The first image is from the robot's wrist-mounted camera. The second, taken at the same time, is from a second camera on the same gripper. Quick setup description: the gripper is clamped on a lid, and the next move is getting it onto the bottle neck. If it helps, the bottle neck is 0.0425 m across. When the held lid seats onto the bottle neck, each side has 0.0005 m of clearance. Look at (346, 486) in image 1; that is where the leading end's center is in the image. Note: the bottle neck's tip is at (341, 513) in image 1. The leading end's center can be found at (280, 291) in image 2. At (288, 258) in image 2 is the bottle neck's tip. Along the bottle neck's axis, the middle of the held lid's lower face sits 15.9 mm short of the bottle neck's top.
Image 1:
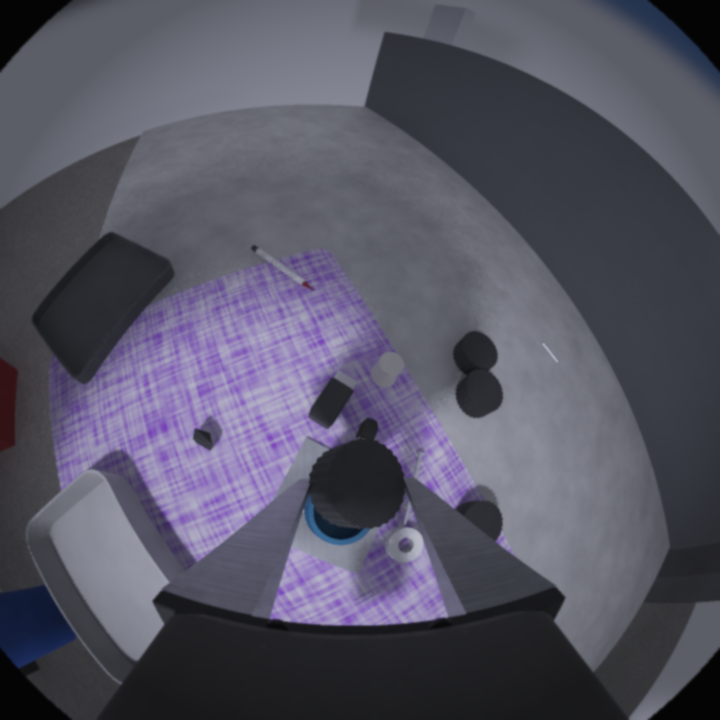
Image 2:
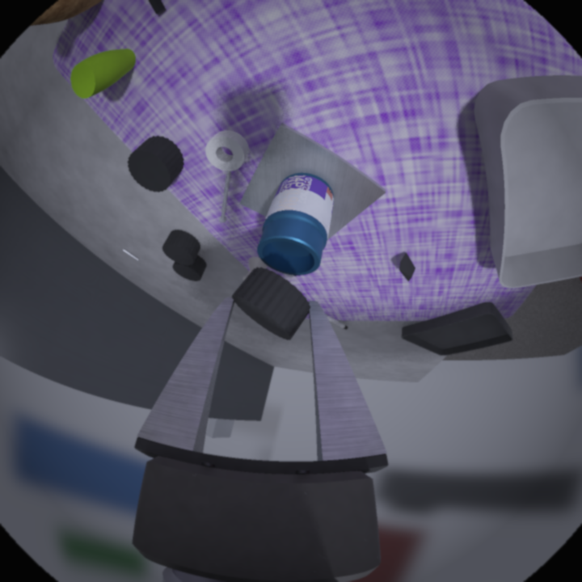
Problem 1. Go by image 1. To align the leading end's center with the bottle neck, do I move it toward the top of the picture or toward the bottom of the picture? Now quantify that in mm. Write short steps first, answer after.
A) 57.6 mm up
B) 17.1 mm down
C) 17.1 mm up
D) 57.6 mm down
Leading end at (346, 486), bottle neck at (341, 513)
Gap along the axis ≈ 15.9 mm
Pushed straight on, it lands at (342, 486)
Its miss has a component of 26.5 px toward the top of the picture
Scale that way ≈ 1.55 px/mm
Offset = 26.5 / 1.55 = 17.1 mm
Final answer: B
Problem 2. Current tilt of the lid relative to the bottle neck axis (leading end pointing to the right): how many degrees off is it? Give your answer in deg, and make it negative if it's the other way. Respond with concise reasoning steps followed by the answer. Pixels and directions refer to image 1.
Leading end at (346, 486)
20 mm back along its center line: (366, 483)
If it were straight, that would be at (352, 485)
The difference has a component of 13.9 px to the right
At about 1.93 px/mm, that's 13.9 / 1.93 = 7.2 mm
Its rear end leans asin(7.2 / 20) = 21° that way, so its leading end points to the left
Final answer: -21
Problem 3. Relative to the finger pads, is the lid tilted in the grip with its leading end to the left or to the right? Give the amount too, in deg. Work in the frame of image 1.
Left, 32°
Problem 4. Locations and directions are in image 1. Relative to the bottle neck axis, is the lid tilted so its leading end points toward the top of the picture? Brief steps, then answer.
Leading end at (346, 486)
20 mm back along its center line: (366, 483)
If it were straight, that would be at (352, 485)
The difference has a component of 2.0 px toward the top of the picture
At about 1.91 px/mm, that's 2.0 / 1.91 = 1.0 mm
Its rear end leans asin(1.0 / 20) = 3° that way, so its leading end points toward the bottom of the picture
Final answer: No
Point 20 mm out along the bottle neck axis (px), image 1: (346, 515)
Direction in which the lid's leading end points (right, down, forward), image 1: [-0.54, 0.42, 0.73]
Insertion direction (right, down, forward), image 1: [-0.20, 0.44, 0.88]
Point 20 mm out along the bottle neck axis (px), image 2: (280, 285)
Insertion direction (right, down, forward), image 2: [0.22, -0.87, 0.44]
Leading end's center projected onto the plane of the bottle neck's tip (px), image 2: (286, 271)
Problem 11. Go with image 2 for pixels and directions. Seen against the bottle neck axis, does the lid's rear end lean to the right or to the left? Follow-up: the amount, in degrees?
Left, 21°
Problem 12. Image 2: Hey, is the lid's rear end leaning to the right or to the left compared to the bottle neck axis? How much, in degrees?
Left, 21°
